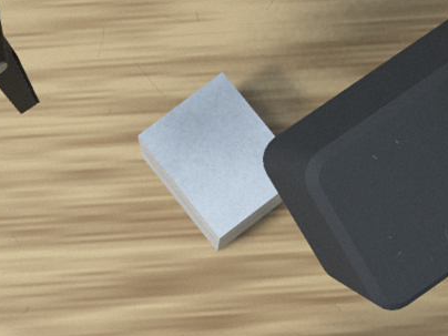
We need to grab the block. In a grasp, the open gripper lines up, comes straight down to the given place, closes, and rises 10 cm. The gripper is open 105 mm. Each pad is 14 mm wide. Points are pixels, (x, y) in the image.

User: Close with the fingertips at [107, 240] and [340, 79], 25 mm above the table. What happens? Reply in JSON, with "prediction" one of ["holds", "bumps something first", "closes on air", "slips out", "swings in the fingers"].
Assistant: {"prediction": "holds"}
